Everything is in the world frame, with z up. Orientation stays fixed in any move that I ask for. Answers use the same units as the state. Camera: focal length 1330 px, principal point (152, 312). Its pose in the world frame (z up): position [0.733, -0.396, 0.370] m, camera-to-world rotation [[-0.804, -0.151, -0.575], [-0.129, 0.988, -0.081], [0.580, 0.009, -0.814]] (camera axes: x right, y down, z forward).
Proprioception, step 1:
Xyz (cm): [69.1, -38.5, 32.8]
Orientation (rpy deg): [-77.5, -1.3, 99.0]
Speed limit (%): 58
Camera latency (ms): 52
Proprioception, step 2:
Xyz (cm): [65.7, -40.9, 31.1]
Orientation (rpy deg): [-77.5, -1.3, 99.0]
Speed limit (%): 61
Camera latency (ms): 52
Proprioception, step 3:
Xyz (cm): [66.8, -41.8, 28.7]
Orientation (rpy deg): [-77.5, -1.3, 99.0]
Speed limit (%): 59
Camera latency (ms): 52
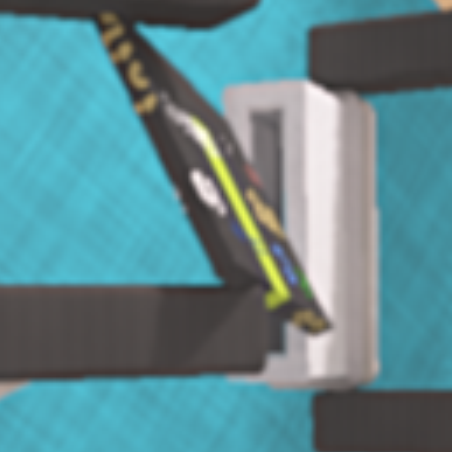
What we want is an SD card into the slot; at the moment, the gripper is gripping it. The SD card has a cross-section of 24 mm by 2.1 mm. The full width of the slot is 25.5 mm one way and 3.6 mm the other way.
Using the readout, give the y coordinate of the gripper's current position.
-41.8 cm
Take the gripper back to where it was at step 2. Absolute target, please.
[65.7, -40.9, 31.1]
